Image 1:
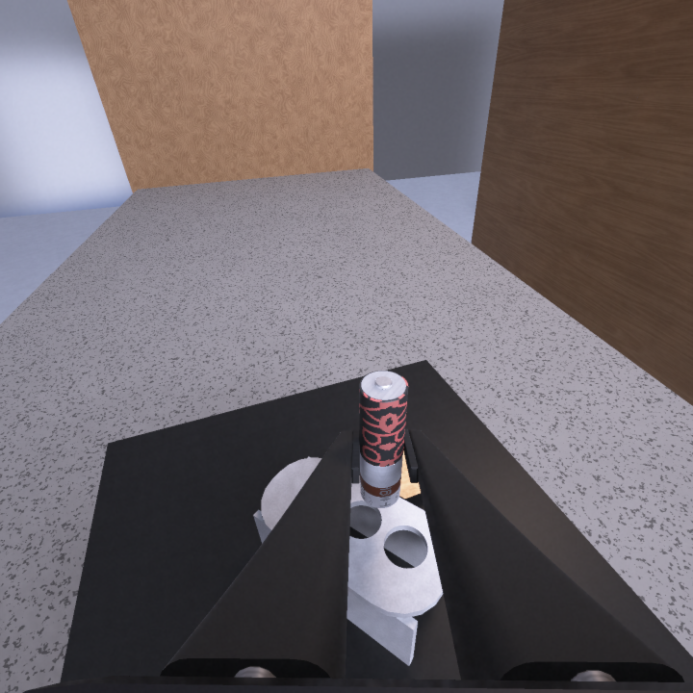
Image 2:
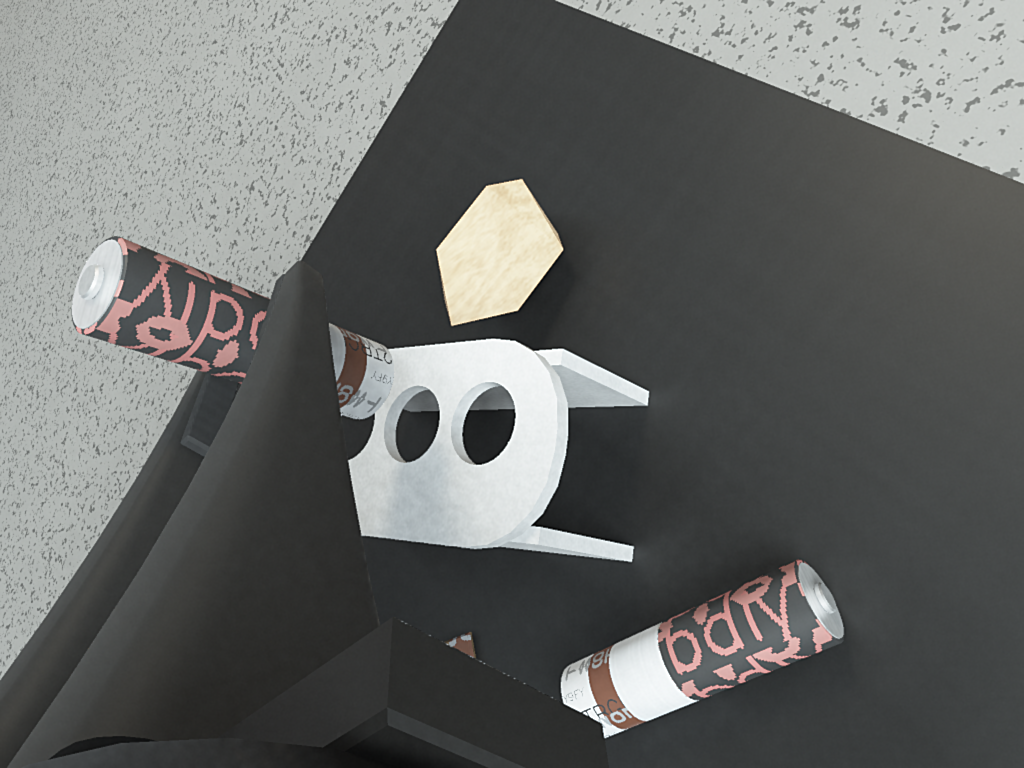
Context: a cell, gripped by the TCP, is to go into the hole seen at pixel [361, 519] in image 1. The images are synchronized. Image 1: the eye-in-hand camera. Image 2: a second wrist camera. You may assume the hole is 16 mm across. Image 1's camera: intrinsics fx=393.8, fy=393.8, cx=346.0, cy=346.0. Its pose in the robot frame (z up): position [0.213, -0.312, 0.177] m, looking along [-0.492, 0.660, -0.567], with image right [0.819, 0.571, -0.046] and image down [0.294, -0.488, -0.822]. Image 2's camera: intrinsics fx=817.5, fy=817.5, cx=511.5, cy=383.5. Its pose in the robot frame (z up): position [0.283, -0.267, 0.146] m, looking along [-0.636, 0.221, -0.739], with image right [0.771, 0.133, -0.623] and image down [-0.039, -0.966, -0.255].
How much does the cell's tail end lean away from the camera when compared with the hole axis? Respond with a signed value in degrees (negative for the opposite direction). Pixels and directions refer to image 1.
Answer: 0
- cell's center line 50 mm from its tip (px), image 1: [383, 384]
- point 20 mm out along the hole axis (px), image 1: [359, 487]

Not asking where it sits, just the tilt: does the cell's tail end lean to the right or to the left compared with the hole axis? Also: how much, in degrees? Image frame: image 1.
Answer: right, 1°

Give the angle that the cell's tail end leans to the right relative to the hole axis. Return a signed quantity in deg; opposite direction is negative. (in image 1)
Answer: 1
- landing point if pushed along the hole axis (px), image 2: [435, 404]
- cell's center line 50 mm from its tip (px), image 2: [96, 283]
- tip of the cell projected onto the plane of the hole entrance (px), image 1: [380, 519]
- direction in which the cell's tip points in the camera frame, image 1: [0.03, 0.82, 0.57]
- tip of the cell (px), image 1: [380, 491]
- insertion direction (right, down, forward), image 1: [0.05, 0.82, 0.57]

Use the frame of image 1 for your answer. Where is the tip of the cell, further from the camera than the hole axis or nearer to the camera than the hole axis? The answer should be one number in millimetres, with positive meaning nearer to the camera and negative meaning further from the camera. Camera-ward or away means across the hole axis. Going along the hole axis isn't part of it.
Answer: 0.1

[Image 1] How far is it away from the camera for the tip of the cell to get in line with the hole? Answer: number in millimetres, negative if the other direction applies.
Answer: 0.1

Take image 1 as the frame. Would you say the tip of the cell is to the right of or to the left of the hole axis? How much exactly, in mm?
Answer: right, 7.3 mm

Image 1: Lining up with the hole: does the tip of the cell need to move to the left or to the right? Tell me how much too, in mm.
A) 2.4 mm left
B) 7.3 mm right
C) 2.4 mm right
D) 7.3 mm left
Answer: D
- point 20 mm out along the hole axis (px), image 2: [333, 400]
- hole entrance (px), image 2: [411, 423]
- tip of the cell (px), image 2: [368, 381]

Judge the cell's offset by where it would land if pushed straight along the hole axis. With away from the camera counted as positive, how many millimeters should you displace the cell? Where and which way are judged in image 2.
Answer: 5.1 mm

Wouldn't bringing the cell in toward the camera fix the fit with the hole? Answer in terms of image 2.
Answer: No

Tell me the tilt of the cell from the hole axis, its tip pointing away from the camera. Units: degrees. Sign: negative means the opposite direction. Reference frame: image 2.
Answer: 1

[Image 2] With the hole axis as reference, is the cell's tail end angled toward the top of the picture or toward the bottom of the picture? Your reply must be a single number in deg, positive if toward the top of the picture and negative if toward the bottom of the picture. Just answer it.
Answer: 1
